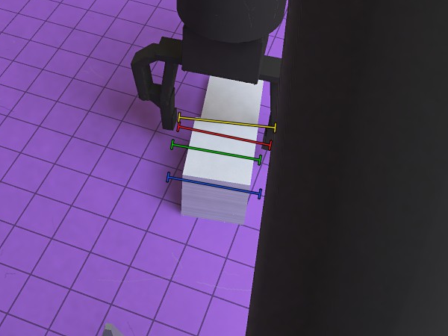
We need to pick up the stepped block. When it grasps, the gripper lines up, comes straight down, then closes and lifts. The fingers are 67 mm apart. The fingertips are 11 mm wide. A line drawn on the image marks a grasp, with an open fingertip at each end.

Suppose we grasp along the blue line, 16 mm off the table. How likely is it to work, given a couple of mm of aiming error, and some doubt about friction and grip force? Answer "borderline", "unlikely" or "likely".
likely
